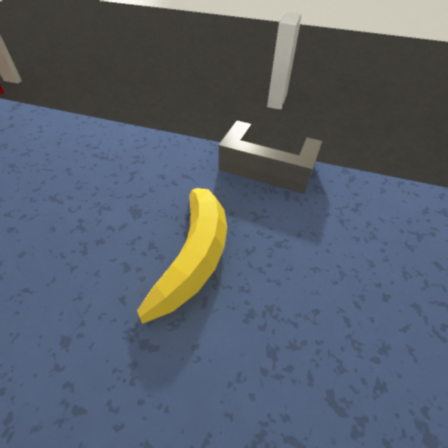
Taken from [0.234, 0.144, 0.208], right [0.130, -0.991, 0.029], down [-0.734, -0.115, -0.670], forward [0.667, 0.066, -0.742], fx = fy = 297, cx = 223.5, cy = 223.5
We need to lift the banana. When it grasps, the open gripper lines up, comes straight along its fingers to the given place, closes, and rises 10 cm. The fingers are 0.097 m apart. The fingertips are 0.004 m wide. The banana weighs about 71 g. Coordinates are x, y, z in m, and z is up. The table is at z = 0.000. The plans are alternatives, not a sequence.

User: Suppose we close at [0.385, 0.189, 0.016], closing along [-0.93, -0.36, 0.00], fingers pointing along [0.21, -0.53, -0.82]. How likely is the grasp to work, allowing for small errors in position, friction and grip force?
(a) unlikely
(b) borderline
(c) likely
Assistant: a

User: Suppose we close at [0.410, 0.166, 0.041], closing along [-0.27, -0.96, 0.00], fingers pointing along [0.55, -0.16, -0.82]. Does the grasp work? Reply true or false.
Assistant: false

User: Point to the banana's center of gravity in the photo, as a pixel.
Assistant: [197, 243]

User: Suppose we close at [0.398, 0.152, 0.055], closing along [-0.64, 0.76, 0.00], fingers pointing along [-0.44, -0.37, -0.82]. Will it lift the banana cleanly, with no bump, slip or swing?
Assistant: No

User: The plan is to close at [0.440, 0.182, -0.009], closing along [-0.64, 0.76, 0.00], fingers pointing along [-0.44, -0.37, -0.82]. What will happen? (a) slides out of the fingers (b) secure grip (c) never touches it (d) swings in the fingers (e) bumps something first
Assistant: e
